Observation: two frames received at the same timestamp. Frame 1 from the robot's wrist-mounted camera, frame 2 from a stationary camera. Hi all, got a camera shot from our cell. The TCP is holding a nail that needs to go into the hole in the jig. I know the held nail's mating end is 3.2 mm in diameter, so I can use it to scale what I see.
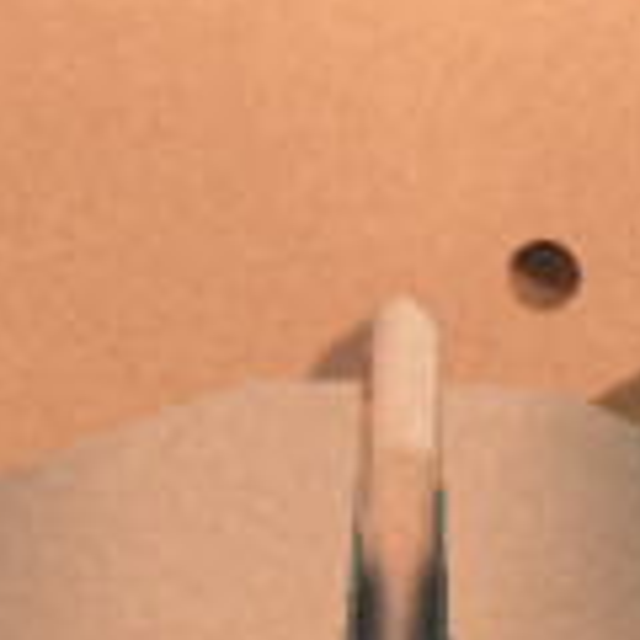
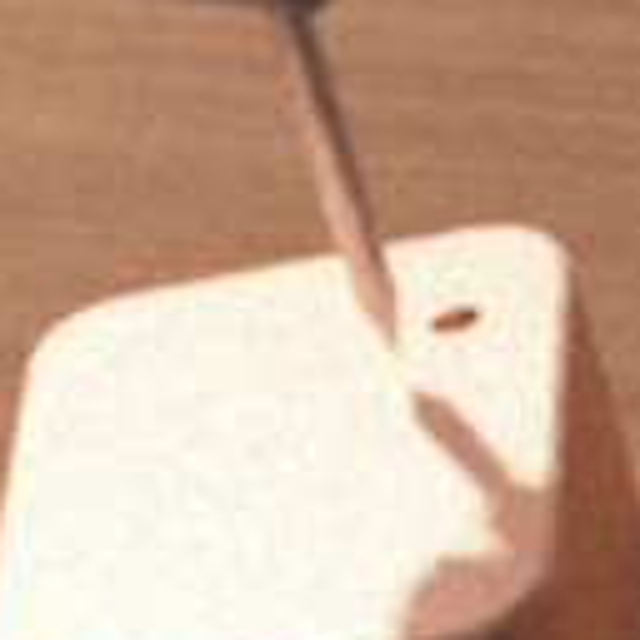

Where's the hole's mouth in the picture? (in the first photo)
(543, 276)
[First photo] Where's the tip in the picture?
(403, 299)
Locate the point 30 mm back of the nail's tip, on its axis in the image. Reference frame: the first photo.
(398, 546)
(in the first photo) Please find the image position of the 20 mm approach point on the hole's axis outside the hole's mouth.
(559, 423)
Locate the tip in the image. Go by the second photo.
(395, 354)
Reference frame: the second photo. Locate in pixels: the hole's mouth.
(455, 320)
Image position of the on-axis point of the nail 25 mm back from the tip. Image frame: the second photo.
(299, 54)
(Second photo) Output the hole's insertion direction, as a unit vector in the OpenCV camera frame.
[0.32, 0.86, 0.40]
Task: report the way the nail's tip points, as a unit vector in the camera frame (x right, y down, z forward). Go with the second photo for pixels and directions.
[0.32, 0.86, 0.40]
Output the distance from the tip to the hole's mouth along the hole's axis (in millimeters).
2 mm
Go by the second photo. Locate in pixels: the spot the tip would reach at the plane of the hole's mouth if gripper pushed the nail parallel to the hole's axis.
(403, 377)
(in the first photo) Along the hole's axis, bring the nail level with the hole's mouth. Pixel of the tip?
(403, 286)
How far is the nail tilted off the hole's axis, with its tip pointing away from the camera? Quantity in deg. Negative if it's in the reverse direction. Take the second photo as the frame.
0
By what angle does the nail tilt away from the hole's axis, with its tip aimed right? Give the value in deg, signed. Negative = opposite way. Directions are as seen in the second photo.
0
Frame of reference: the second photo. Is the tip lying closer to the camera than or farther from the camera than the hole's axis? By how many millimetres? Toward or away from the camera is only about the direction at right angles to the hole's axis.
Closer, 6 mm
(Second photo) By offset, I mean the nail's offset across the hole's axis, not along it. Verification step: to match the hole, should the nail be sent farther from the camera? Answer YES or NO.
YES
